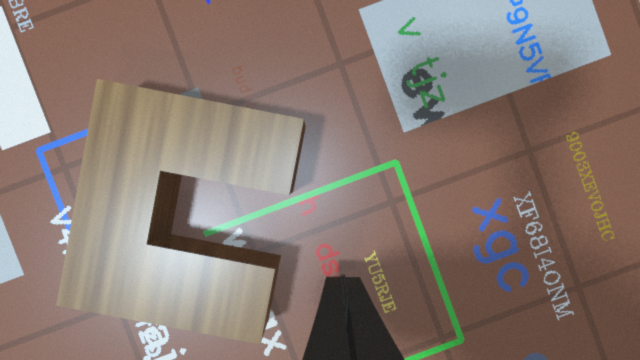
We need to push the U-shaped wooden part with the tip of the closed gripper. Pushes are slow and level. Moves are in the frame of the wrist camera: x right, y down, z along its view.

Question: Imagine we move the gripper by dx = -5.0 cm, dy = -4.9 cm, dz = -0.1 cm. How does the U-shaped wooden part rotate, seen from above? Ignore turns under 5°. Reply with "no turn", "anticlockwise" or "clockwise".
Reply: anticlockwise

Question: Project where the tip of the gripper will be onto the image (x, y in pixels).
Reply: [206, 156]

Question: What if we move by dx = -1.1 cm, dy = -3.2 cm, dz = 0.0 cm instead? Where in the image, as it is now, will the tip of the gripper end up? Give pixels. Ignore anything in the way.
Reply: [312, 203]

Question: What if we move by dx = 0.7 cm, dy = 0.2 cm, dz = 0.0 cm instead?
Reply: [360, 293]
